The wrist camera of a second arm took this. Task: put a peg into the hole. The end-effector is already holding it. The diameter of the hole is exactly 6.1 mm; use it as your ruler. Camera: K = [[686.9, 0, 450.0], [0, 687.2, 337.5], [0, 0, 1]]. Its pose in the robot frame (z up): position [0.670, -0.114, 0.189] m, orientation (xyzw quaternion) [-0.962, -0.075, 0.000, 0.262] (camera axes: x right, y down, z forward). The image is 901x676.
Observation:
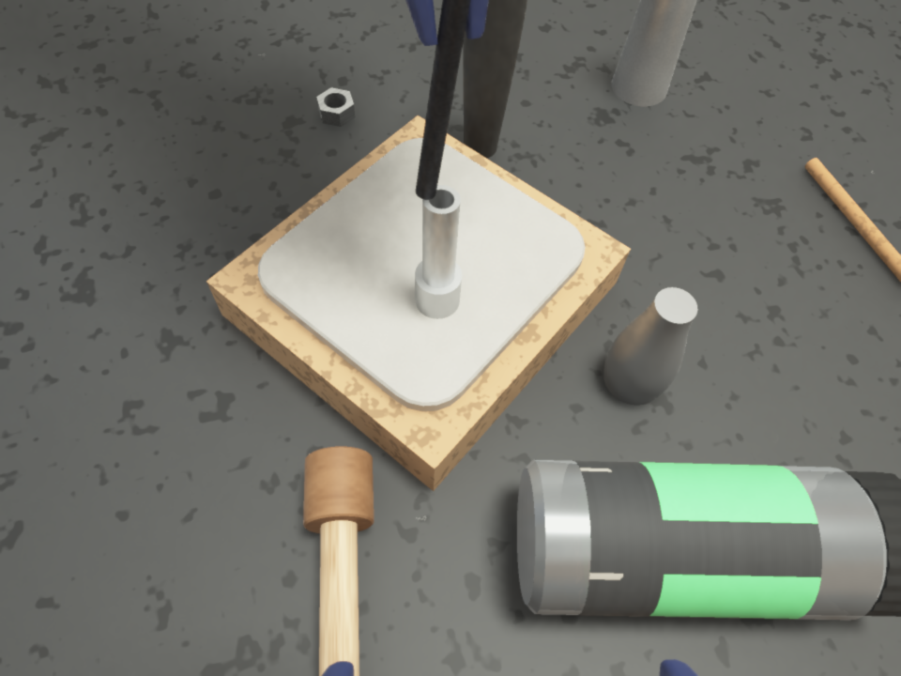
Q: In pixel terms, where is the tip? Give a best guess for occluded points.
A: [425, 193]
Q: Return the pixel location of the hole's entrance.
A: [441, 199]
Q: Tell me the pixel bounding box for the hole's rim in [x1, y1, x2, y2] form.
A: [428, 189, 454, 209]
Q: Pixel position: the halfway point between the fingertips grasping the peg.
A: [452, 40]
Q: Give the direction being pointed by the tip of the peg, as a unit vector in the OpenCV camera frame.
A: [-0.14, 0.53, 0.84]
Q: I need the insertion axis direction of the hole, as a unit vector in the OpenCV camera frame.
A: [-0.04, 0.50, 0.86]
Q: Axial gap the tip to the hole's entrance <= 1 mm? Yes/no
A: Yes
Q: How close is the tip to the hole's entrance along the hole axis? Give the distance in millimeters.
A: 0.4 mm
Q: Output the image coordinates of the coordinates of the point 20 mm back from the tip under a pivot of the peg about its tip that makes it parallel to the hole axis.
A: [426, 127]
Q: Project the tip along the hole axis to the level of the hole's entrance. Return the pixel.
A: [425, 194]
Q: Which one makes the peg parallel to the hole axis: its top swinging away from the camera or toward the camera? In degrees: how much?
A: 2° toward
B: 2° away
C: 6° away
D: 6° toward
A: A
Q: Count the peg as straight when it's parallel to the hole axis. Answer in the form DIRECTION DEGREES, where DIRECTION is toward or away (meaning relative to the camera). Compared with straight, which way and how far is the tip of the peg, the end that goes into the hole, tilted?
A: toward 2
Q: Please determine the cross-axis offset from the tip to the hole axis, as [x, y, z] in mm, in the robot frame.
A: [3.9, -0.8, 0.0]
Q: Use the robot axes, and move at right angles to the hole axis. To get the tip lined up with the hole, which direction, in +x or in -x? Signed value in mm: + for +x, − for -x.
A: +3.9
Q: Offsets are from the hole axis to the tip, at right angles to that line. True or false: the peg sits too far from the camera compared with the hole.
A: True
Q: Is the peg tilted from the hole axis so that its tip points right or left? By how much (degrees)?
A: 6° left
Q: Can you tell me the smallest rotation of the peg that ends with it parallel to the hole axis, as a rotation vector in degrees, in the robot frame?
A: [3, -6, 0]
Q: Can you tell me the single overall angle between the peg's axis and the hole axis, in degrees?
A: 6
